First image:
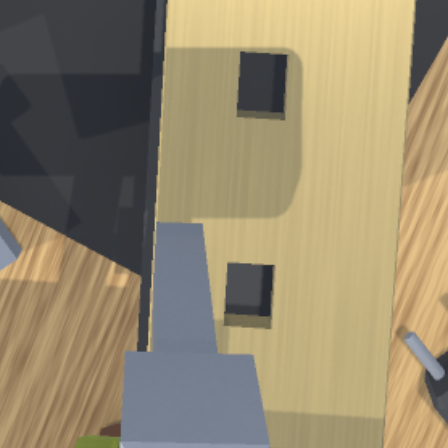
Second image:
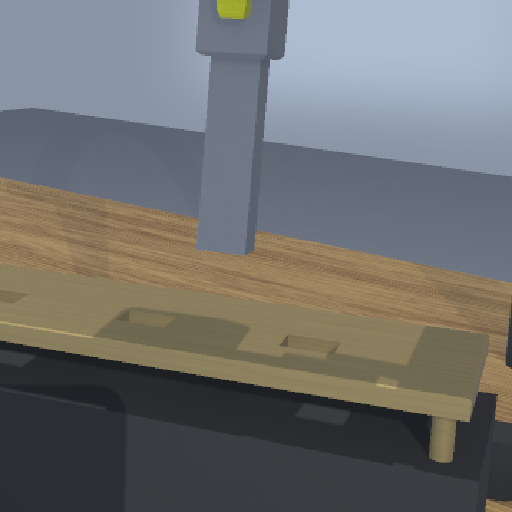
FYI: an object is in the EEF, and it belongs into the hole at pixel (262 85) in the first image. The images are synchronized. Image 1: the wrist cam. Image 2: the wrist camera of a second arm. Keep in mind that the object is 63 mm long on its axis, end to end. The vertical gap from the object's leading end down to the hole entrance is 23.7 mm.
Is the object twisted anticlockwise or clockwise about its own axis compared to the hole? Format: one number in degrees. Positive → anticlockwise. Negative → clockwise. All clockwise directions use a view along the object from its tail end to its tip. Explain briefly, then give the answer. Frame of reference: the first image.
Across its tip, its midline runs from (154, 254) to (200, 255)
Matched to the hole, that would run from (154, 254) to (200, 255)
So it's rolled about 0°
Final answer: 0

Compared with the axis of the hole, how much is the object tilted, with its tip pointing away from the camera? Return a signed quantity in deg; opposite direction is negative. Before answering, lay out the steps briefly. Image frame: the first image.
Tip at (177, 255)
30 mm back along its center line: (182, 351)
If it were straight, that would be at (166, 349)
The difference has a component of 2.1 px further from the camera
At about 7.01 px/mm, that's 2.1 / 7.01 = 0.3 mm
Its tail end leans asin(0.3 / 30) = 1° that way, so its tip points nearer to the camera
Final answer: -1

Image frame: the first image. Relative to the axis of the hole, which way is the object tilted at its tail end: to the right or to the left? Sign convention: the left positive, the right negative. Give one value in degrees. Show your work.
Tip at (177, 255)
30 mm back along its center line: (182, 351)
If it were straight, that would be at (166, 349)
The difference has a component of 16.3 px to the right
At about 7.27 px/mm, that's 16.3 / 7.27 = 2.2 mm
Its tail end leans asin(2.2 / 30) = 4° that way, so its tip points to the left
Final answer: -4

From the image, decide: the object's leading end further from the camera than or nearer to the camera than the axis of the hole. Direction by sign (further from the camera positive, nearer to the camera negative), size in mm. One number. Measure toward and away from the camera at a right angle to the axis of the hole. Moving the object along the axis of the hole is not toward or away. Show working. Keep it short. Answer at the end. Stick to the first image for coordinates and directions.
The first image: tip at (177, 255), hole at (262, 85)
The second image: tip at (225, 249), hole at (146, 318)
Let g be the gap along the axis, d the offset away from the first image's camera, and s the offset to the right in the first image
s ≈ -14.7 mm
In the first image it looks 26.0 mm out along the axis: 0.26 g + 0.96 d + 0.14 s = 26.0
In the second image it looks 16.0 mm out along the axis: 0.95 g - 0.1 d + 0.29 s = 16.0
Solving: g = 23.7 mm, d = 22.8 mm
Final answer: 22.8
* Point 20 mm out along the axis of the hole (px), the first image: (266, 116)
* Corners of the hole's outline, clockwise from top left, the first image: (240, 51), (289, 54), (284, 120), (236, 117)
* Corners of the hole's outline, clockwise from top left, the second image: (115, 319), (129, 309), (176, 316), (163, 327)
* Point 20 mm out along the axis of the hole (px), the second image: (149, 240)
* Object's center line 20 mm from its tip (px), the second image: (232, 161)
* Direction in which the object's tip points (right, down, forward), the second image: [-0.06, 0.99, 0.13]
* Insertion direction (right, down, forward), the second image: [-0.03, 0.98, 0.20]
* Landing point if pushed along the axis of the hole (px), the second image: (220, 349)
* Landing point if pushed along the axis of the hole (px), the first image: (183, 201)

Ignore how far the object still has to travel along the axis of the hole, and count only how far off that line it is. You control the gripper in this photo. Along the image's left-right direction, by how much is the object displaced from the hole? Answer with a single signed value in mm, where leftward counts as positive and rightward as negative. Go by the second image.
-18.0 mm

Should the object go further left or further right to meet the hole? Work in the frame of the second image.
left
